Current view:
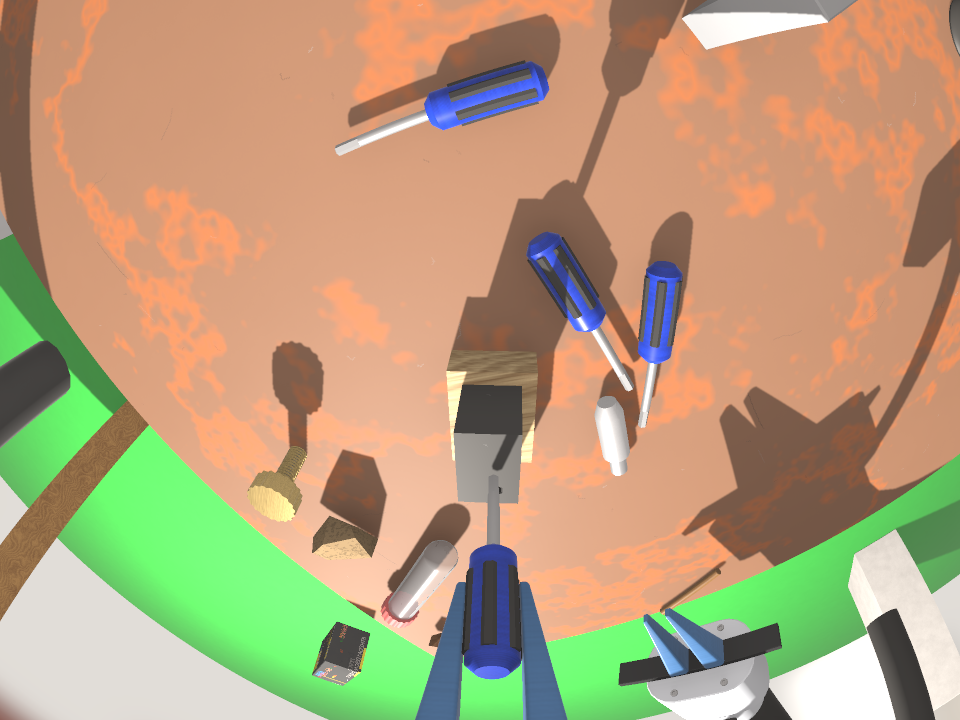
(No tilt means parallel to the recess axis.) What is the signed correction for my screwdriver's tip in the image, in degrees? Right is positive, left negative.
3°

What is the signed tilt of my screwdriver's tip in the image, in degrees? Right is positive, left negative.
-3°

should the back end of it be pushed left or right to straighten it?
left

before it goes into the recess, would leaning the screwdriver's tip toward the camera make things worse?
no

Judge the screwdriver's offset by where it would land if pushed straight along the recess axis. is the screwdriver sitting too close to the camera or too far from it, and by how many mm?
too close to the camera, 9.6 mm

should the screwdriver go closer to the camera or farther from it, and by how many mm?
farther from the camera, 9.6 mm

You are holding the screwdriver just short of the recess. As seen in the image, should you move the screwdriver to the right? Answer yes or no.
Yes

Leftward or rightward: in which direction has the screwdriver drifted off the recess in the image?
Leftward

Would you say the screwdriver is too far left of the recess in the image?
Yes
